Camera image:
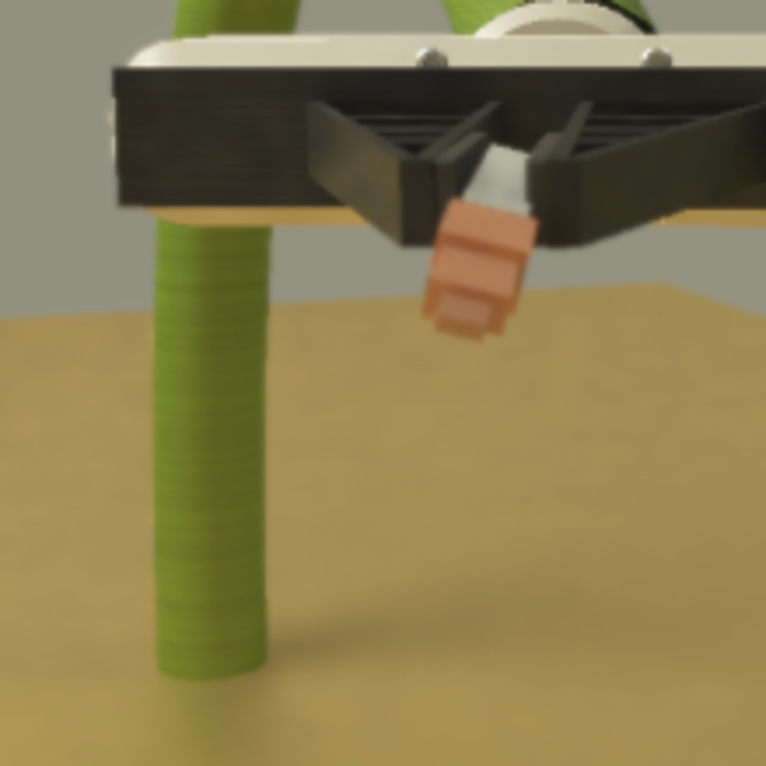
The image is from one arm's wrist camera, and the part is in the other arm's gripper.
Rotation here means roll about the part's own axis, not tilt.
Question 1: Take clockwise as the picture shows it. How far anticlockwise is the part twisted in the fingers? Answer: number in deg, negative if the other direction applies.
-15
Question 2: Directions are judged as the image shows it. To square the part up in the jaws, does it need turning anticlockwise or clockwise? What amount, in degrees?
Anticlockwise, 15°
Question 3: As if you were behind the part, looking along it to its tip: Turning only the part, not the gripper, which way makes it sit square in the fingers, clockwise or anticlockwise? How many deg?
Clockwise, 15°
